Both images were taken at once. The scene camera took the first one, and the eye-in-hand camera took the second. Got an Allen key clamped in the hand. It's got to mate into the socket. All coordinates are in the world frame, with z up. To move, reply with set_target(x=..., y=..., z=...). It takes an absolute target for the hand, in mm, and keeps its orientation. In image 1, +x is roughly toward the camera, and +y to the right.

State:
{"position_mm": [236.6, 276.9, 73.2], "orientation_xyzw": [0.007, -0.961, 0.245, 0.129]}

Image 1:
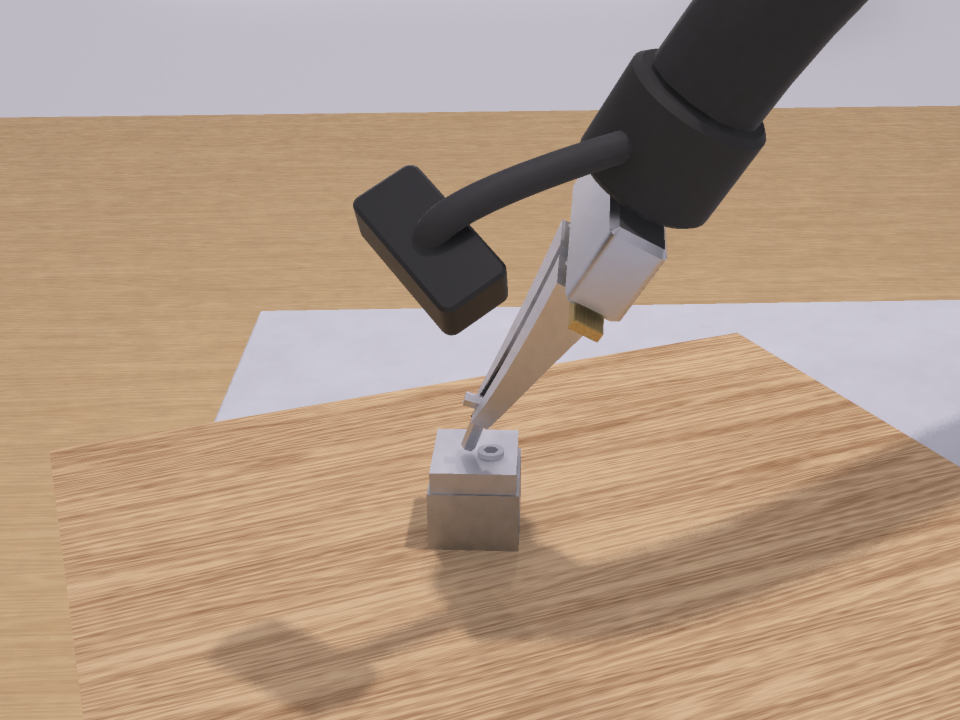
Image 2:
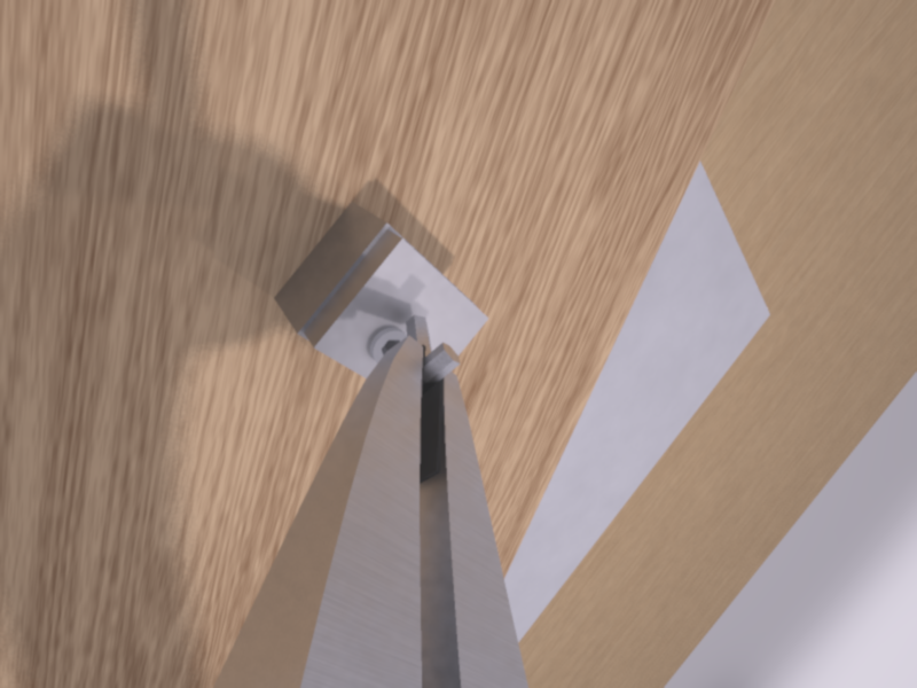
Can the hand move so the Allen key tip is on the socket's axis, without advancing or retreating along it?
set_target(x=237.0, y=289.6, z=73.2)
